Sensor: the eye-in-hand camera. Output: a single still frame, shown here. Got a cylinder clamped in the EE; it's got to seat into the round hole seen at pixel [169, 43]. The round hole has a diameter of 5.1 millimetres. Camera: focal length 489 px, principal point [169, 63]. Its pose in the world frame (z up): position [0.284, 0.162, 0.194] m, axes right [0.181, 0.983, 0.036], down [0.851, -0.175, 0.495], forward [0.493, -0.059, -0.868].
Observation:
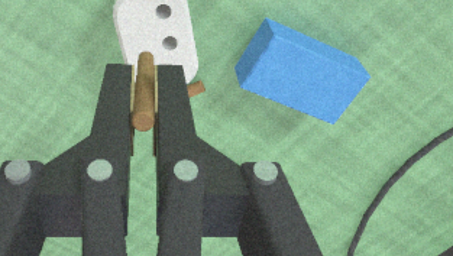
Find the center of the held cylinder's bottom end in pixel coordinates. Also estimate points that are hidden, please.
[146, 58]
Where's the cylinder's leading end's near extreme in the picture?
[145, 50]
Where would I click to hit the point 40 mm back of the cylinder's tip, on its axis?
[143, 115]
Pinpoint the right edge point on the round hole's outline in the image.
[177, 43]
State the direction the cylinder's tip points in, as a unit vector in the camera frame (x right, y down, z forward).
[-0.03, -0.32, 0.95]
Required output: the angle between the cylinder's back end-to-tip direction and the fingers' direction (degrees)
25°
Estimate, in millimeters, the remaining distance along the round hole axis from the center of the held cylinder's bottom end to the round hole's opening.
14 mm
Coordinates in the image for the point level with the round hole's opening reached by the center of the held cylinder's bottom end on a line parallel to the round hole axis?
[146, 36]
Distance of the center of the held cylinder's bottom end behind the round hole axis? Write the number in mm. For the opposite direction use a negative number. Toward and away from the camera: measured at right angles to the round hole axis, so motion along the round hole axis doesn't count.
-3
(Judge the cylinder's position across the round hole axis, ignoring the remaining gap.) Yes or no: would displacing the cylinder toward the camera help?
No
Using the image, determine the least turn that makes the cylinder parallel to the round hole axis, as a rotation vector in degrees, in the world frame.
[2, 11, 0]
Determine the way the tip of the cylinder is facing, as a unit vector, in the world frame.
[0.19, -0.03, -0.98]
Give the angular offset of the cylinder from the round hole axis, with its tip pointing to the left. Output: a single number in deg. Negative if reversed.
0
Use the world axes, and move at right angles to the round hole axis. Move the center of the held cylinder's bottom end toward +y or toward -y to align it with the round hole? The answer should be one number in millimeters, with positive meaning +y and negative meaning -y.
7
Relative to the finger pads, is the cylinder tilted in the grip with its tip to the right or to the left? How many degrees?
right, 1°
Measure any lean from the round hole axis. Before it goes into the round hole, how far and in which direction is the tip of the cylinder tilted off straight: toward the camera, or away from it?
11° away from the camera
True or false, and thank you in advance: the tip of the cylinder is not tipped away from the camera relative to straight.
False
